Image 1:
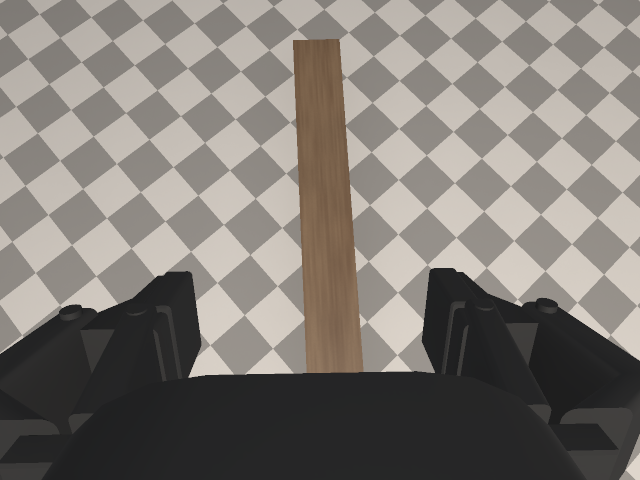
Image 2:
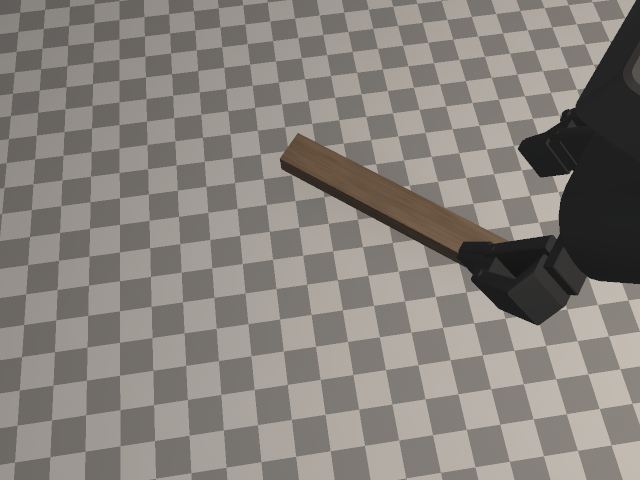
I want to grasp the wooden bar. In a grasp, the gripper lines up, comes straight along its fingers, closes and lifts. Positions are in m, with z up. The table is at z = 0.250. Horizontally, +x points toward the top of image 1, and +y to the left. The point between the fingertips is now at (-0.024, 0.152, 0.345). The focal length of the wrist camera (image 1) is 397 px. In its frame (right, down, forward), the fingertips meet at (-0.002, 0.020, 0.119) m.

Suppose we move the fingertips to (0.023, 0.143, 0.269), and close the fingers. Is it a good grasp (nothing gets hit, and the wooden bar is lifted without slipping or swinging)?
Yes

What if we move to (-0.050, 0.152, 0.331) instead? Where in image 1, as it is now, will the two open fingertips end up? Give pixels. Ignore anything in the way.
(204, 395) and (417, 391)

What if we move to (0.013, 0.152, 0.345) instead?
(205, 194) and (418, 192)

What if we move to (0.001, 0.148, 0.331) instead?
(227, 239) and (422, 237)

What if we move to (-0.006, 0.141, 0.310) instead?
(254, 269) and (425, 267)

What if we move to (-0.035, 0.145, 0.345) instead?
(219, 350) and (451, 346)

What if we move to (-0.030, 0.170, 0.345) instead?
(135, 330) and (367, 327)
